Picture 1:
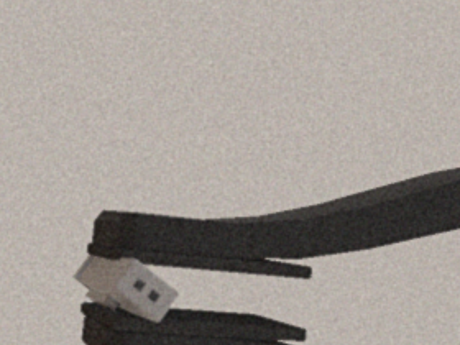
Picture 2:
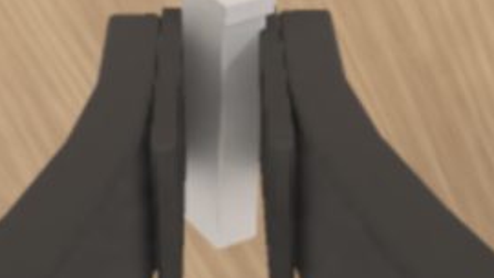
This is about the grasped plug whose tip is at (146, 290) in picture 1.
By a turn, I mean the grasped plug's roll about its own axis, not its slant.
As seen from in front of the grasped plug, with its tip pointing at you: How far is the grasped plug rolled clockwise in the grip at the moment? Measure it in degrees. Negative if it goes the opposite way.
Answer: 32
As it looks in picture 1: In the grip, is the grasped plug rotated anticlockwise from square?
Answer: No
